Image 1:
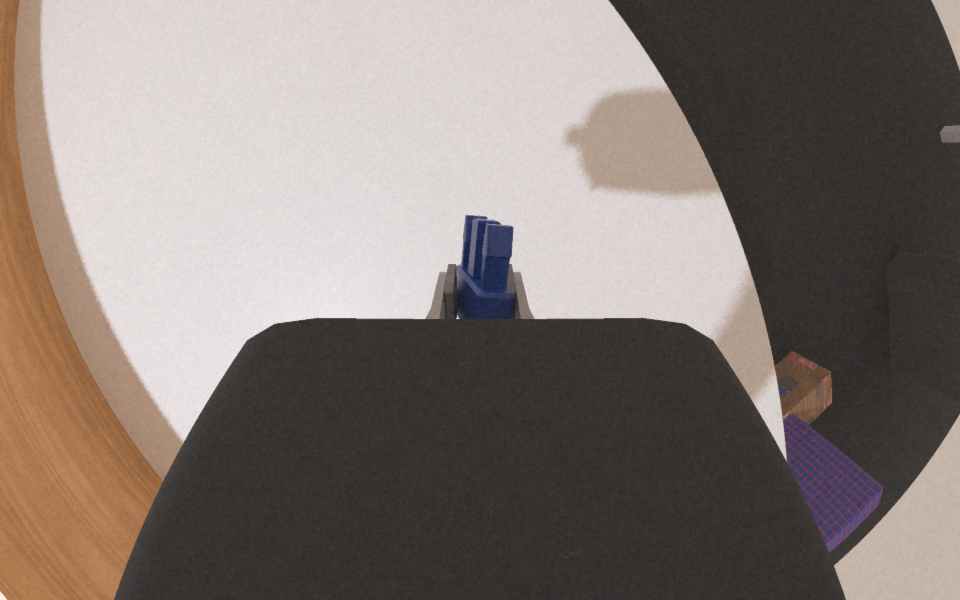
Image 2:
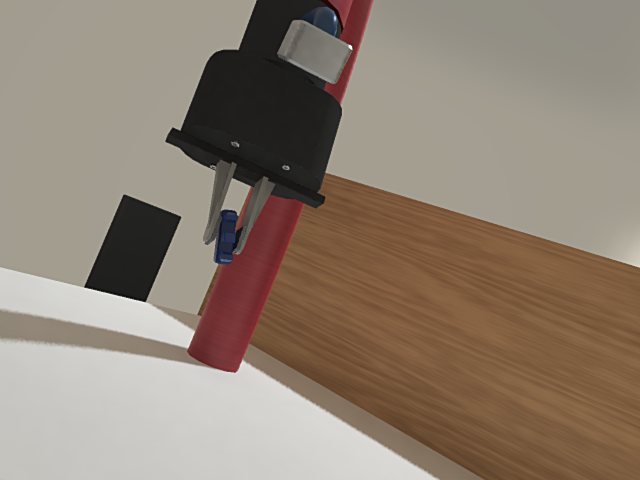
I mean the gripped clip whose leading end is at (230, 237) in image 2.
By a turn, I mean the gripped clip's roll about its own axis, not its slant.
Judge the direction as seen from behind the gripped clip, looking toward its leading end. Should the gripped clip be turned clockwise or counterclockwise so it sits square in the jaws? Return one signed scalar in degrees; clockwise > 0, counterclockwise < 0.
-15
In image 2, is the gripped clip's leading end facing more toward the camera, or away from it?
toward
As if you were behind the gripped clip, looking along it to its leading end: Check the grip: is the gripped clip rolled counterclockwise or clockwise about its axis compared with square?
clockwise
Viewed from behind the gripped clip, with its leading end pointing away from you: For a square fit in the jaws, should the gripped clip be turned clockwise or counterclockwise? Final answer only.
counterclockwise
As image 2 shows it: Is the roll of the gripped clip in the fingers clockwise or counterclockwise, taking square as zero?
counterclockwise
